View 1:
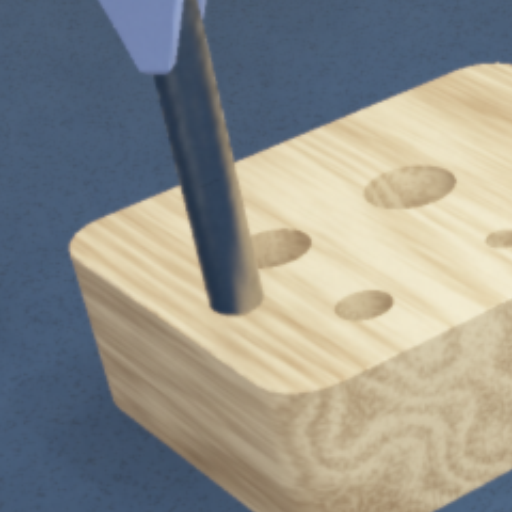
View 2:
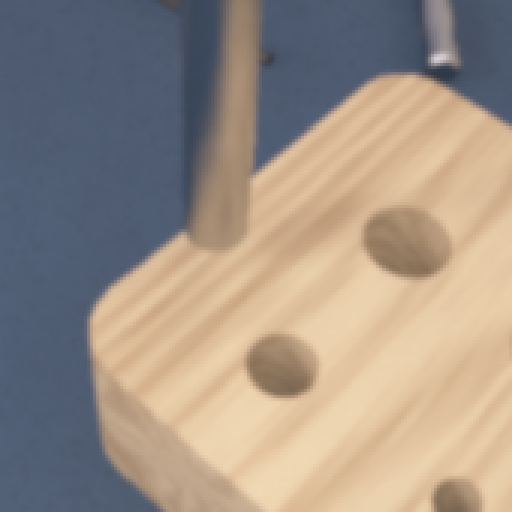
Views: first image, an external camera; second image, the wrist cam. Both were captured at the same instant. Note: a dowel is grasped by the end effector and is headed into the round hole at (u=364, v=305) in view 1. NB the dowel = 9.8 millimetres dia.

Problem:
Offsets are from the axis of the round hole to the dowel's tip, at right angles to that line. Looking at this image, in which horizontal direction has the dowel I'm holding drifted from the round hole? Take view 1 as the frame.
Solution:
To the left.
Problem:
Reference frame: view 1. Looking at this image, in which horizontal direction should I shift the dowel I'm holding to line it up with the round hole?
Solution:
To the right.
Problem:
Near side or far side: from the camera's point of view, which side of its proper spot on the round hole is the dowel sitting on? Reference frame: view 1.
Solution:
Near side
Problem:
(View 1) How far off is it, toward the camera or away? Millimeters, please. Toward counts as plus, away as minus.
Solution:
+2.4 mm
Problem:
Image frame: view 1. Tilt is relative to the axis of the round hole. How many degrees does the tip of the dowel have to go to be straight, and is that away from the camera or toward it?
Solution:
2.5°, toward the camera
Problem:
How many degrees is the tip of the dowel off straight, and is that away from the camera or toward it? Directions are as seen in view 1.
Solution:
2.5°, away from the camera
